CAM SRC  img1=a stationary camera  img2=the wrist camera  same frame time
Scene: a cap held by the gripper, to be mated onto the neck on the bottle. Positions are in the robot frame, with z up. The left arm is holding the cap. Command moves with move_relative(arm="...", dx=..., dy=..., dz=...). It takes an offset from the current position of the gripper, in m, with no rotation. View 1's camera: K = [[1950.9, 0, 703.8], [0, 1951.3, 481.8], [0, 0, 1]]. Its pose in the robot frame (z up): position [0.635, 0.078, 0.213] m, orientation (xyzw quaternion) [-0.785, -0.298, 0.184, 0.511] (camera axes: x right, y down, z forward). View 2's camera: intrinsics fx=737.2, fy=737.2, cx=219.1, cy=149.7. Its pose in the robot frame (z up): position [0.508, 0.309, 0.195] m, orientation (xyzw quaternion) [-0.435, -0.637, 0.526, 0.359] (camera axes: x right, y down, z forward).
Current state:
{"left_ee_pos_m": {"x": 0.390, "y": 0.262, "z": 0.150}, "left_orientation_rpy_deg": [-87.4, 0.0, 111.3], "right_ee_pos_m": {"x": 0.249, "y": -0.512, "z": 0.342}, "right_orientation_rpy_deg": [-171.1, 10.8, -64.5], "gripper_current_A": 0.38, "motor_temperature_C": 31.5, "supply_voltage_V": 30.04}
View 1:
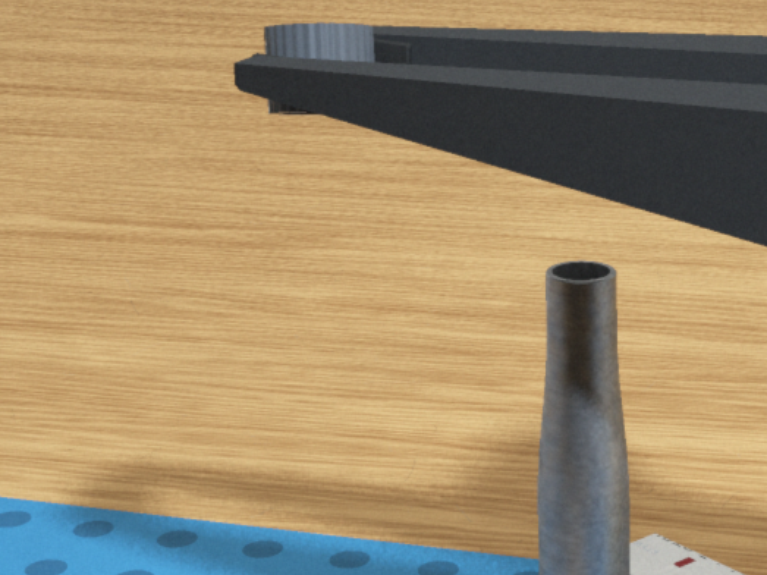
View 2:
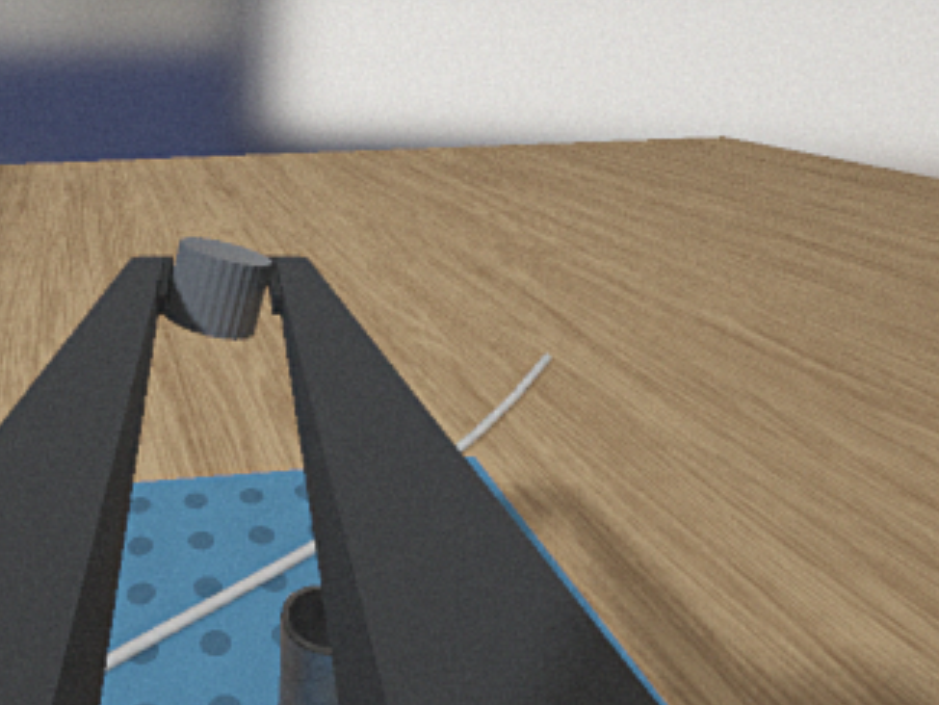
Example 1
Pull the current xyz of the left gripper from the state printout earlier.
{"x": 0.390, "y": 0.262, "z": 0.150}
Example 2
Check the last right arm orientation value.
[-171.1, 10.8, -64.5]
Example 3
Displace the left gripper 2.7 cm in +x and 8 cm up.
move_relative(arm="left", dx=0.027, dy=0.000, dz=0.080)
